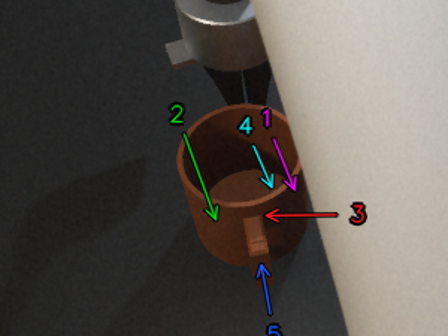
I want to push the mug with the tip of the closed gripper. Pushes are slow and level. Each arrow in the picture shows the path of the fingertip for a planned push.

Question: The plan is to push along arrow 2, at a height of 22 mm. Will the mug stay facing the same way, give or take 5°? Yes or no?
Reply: No
